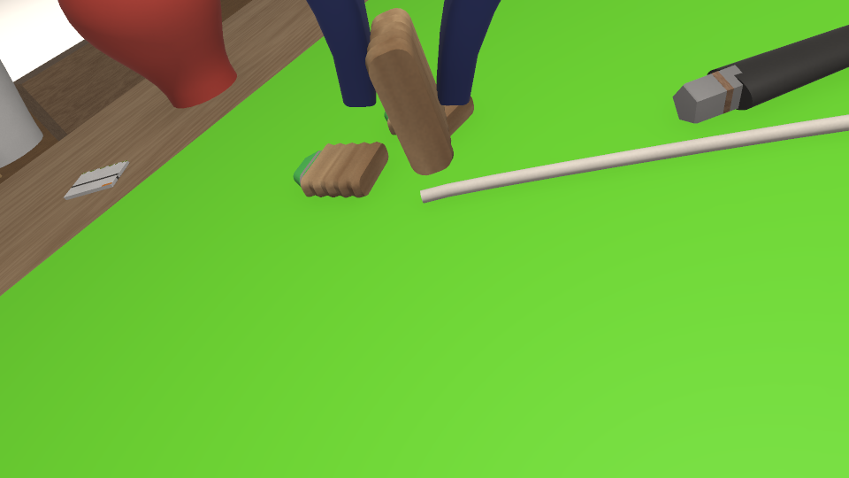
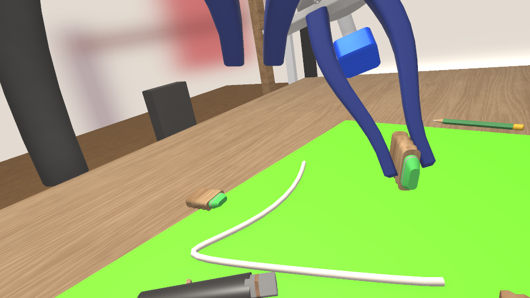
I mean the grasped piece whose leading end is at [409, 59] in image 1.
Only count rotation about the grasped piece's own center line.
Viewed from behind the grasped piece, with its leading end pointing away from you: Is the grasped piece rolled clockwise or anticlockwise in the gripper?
anticlockwise
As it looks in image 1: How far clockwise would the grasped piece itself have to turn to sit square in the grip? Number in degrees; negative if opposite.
21.5
